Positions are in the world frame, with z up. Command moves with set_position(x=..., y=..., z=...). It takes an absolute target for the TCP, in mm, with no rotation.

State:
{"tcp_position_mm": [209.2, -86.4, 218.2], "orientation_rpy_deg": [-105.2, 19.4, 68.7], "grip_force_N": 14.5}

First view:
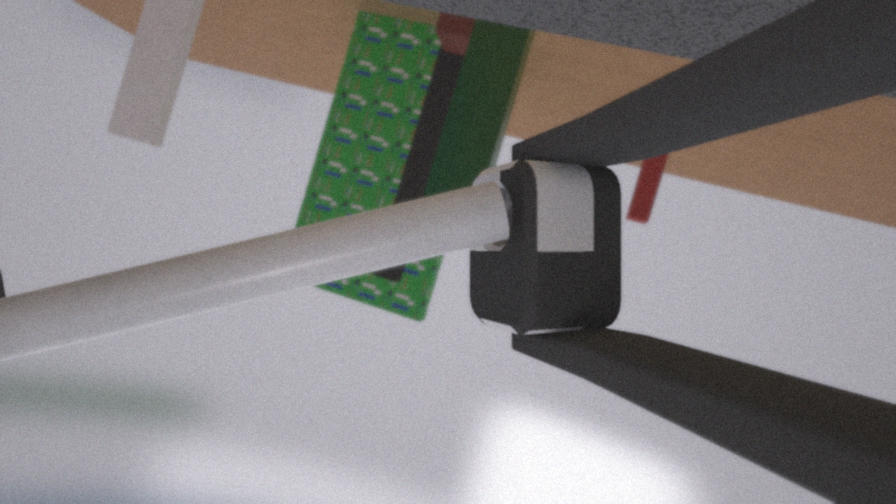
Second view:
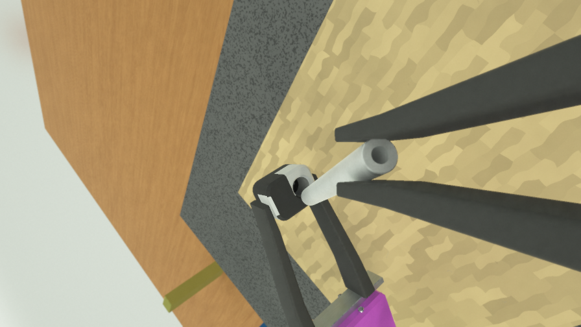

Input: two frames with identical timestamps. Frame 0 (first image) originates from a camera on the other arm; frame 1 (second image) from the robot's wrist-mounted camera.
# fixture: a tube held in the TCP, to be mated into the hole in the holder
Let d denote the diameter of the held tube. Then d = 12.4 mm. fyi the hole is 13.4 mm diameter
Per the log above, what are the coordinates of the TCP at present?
[209.2, -86.4, 218.2]
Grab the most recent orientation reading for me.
[-105.2, 19.4, 68.7]
